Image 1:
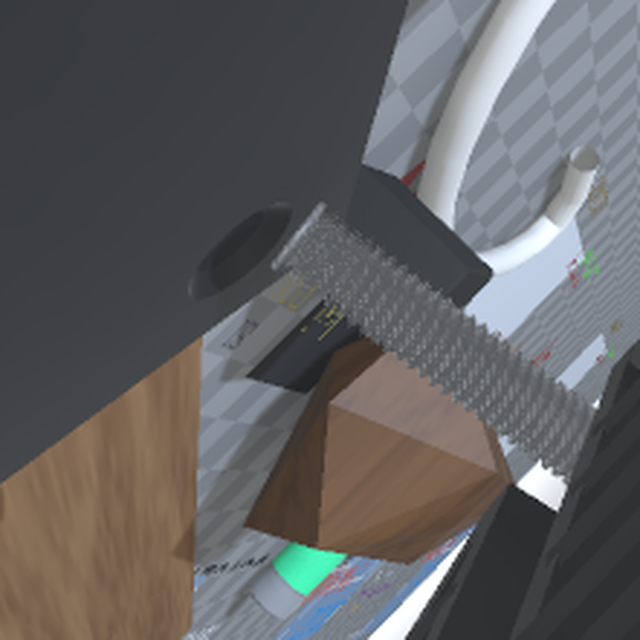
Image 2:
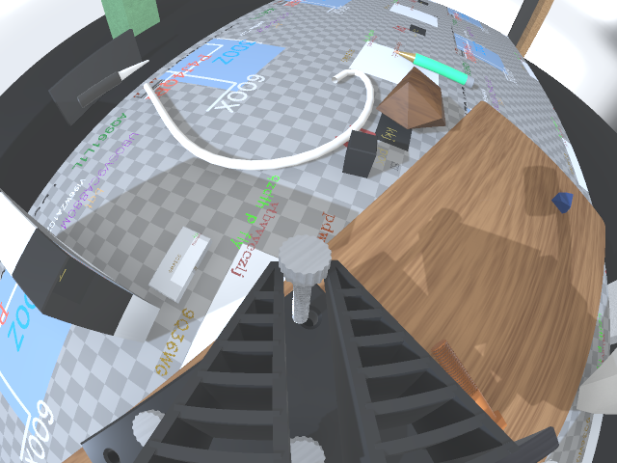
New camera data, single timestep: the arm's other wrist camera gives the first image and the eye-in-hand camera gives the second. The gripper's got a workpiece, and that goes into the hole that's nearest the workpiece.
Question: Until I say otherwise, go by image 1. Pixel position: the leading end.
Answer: (295, 233)
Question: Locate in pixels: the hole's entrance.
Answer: (241, 251)
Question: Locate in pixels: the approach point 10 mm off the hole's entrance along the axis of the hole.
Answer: (339, 349)
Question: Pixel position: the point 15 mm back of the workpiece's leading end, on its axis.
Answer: (467, 361)
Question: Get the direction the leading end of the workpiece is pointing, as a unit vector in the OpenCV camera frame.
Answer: [-0.78, -0.61, -0.16]
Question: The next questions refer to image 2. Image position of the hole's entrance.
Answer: (310, 317)
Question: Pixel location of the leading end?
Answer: (300, 317)
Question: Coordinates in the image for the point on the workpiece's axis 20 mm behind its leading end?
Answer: (302, 286)
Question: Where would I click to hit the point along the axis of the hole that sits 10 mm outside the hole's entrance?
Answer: (312, 313)
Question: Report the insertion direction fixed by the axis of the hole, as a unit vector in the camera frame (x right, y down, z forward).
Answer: [-0.08, 0.46, 0.89]
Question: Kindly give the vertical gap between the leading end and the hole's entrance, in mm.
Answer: 2 mm
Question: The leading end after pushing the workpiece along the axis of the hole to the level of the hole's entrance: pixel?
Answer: (299, 318)
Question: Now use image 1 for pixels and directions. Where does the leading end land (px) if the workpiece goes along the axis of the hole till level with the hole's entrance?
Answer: (272, 210)
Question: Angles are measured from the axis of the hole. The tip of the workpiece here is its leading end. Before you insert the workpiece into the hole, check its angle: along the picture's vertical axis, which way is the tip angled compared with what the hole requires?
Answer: Down
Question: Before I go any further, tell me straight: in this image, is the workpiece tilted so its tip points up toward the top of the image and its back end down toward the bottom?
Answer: No
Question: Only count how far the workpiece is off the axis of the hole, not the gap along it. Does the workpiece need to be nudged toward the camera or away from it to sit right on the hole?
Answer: Away from it
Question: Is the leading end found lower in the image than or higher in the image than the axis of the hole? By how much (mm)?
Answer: Higher, 3 mm
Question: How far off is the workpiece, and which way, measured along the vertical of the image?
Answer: 3 mm toward the top
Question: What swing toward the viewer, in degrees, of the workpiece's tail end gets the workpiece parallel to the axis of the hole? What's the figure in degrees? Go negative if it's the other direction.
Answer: 17.2
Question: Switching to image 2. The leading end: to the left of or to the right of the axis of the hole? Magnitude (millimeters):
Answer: Left, 4 mm
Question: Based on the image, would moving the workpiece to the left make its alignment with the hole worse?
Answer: Yes
